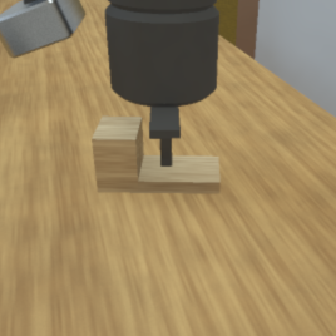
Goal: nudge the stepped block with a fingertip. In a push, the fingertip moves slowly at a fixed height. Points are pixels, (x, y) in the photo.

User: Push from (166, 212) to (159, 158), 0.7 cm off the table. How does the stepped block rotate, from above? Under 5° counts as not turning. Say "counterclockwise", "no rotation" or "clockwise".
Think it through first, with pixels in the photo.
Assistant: In the photo, it goes mostly up.
The center of mass is at (139, 160). Projected to the push's height, it's at (140, 170).
The push's line passes right of the center of mass.
Pushing up, right of the center of mass, turns it counterclockwise.
Answer: counterclockwise
